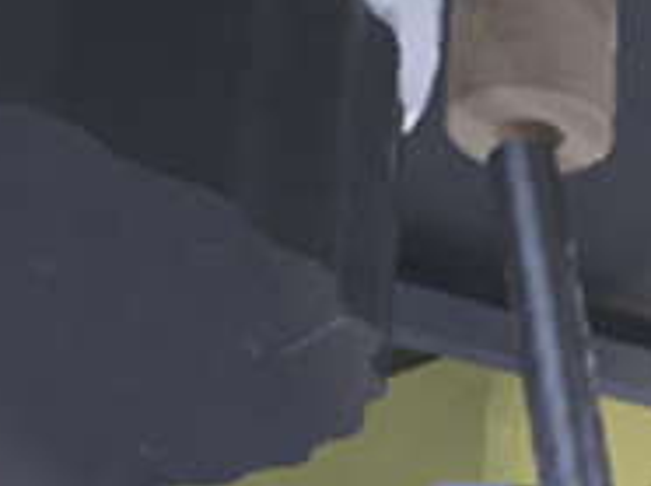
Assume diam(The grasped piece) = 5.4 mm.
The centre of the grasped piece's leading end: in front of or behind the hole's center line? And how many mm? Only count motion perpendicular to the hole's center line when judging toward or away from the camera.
5 mm in front
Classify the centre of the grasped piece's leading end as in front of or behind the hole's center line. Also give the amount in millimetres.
5 mm in front
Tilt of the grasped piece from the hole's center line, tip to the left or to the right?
Left
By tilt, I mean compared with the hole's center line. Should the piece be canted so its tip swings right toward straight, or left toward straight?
Right
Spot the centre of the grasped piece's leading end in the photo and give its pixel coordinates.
[519, 146]
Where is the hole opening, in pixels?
[529, 136]
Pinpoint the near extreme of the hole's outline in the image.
[530, 117]
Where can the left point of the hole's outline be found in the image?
[493, 132]
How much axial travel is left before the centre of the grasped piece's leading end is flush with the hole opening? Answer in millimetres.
4 mm
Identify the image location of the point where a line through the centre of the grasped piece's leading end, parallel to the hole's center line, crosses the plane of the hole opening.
[521, 104]
